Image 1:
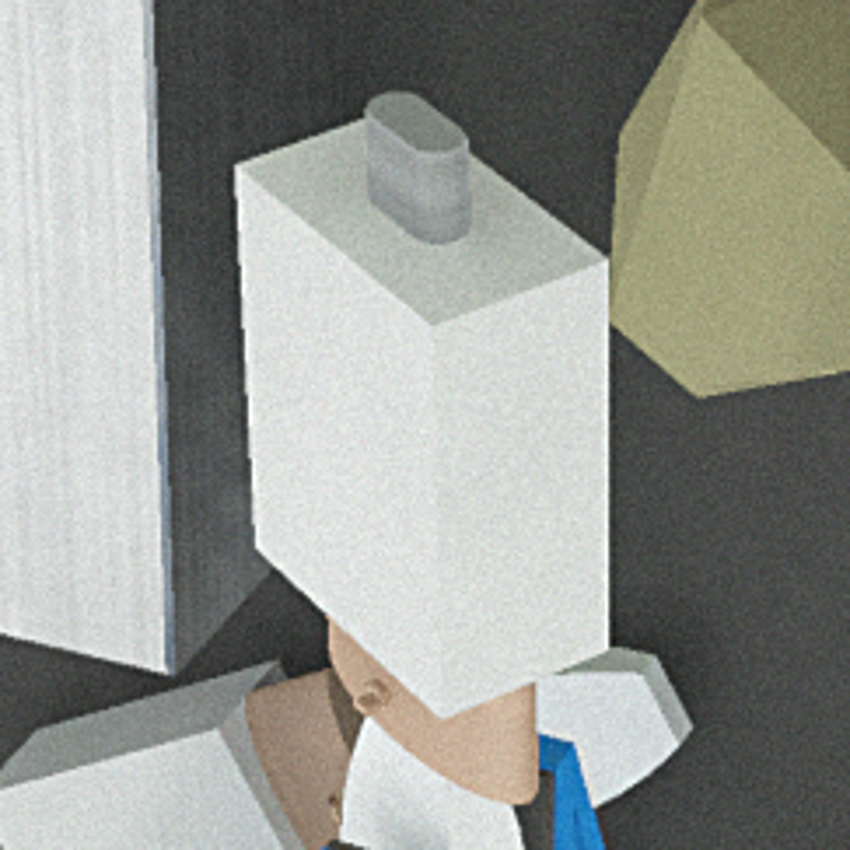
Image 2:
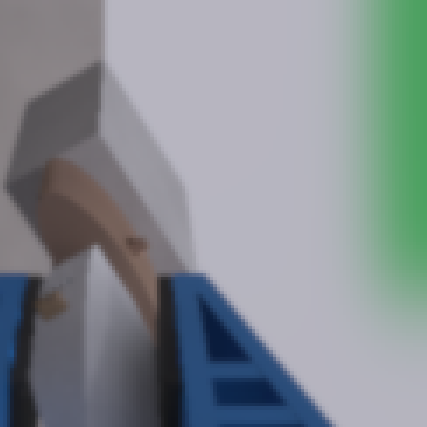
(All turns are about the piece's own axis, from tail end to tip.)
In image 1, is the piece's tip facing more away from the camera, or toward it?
Toward
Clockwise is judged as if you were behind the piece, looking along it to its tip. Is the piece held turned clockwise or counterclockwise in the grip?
Counterclockwise
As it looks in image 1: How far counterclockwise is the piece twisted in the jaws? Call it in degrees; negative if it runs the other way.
-31
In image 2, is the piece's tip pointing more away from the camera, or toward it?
Away
